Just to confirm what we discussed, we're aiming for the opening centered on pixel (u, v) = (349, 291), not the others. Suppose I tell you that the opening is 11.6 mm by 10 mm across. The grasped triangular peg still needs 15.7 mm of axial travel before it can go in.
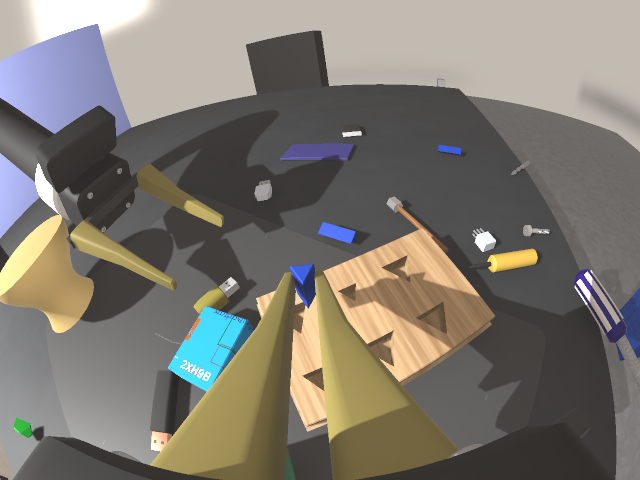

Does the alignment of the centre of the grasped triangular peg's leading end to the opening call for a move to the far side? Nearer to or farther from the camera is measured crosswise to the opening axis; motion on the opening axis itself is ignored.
yes

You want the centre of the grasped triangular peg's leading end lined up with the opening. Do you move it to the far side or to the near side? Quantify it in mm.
10 mm to the far side

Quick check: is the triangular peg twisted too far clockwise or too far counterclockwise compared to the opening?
clockwise

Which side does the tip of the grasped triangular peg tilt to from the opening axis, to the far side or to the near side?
far side

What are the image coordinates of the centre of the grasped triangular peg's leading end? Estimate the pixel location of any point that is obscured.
(307, 298)

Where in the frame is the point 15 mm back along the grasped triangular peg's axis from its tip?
(305, 285)

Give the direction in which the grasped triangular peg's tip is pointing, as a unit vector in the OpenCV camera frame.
[0.03, 0.56, 0.83]

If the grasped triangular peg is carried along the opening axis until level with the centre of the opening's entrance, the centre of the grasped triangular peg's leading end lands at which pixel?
(311, 311)

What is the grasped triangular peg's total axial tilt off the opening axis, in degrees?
6
